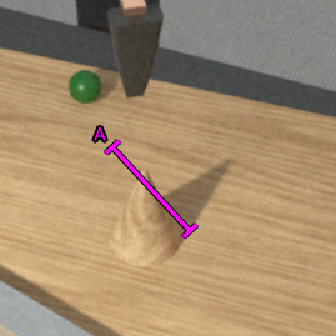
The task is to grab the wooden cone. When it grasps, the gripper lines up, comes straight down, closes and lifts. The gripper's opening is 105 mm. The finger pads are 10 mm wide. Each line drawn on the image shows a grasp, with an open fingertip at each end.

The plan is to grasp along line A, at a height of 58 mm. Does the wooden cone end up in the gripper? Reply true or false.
true
